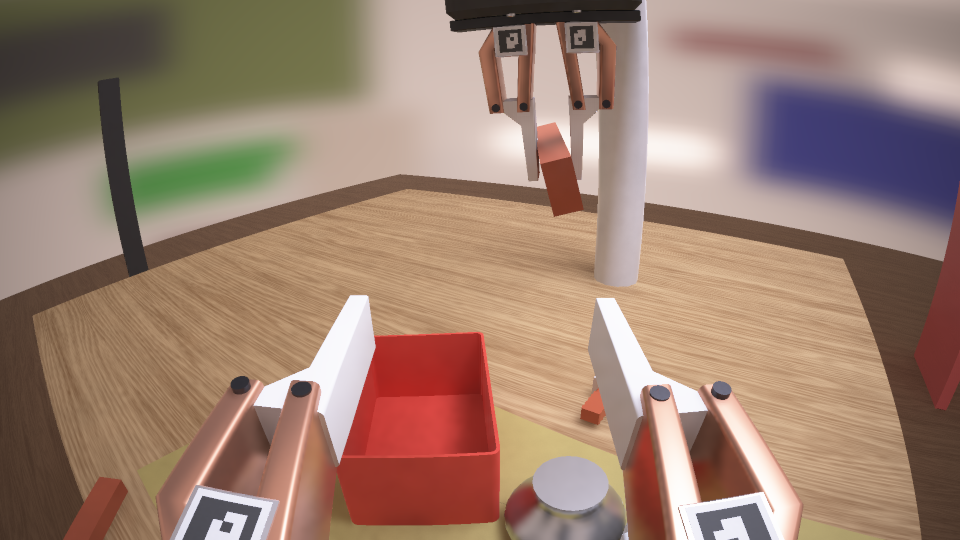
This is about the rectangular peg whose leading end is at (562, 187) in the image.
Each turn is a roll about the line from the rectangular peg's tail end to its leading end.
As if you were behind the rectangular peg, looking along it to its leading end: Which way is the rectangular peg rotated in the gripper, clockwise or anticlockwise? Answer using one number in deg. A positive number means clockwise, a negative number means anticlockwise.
11
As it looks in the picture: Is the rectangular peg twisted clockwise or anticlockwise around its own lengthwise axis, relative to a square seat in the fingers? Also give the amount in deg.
Anticlockwise, 11°
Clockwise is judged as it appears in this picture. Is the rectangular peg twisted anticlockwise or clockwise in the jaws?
Anticlockwise
